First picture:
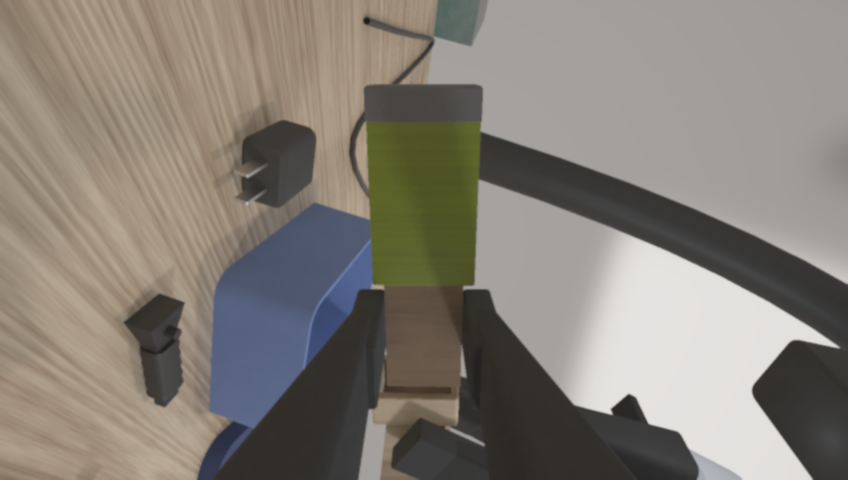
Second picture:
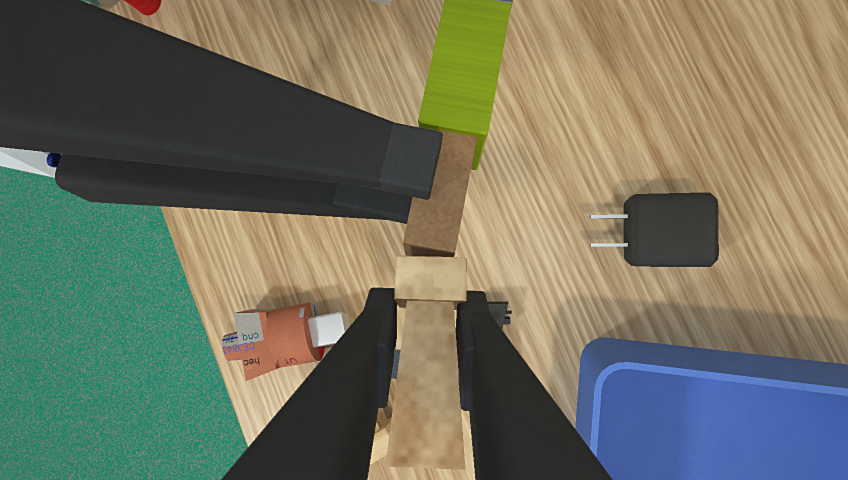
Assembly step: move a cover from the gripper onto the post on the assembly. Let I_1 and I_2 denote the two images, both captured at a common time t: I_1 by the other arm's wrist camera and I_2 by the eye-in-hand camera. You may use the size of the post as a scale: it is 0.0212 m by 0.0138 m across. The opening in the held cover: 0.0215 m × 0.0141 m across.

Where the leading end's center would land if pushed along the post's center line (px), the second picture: [432, 258]
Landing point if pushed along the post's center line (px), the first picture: [415, 369]
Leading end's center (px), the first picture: [415, 375]
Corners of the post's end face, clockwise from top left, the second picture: [402, 242], [455, 252], [450, 267], [406, 258]
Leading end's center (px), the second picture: [431, 265]
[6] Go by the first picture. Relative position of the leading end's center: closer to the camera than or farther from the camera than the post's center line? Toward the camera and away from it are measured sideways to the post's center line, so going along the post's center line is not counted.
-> Farther
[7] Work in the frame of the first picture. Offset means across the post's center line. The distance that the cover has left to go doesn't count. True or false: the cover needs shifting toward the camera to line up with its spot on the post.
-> True
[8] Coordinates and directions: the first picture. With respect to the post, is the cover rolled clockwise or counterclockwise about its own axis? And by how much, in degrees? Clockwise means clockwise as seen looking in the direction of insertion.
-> Counterclockwise, 0.4°
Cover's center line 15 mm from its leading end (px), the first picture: [416, 409]
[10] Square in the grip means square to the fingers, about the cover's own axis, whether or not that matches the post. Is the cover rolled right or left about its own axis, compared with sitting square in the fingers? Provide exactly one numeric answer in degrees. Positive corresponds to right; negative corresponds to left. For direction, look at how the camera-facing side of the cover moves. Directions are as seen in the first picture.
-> -0.4
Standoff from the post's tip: 2.0 mm
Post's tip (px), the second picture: [428, 255]
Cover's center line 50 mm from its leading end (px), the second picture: [425, 454]
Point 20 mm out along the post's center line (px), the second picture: [414, 326]
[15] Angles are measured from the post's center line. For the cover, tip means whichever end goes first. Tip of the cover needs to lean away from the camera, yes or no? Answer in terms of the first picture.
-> Yes
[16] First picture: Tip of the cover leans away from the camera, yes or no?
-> No
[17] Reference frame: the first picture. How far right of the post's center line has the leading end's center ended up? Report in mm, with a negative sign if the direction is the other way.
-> -2.6
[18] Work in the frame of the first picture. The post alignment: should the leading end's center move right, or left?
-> Right
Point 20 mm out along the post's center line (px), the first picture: [424, 425]
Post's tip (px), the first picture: [424, 372]
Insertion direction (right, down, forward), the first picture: [0.00, -0.94, -0.33]
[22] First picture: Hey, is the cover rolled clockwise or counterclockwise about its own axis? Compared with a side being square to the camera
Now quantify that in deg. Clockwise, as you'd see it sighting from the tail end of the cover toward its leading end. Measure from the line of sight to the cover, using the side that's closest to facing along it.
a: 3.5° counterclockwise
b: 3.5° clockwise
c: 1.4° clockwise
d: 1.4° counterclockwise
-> a
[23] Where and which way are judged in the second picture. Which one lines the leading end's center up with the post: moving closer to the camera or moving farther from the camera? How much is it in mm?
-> Closer, 2.6 mm
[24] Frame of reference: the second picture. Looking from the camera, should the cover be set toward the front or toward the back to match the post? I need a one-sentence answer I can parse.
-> It should be set toward the front.
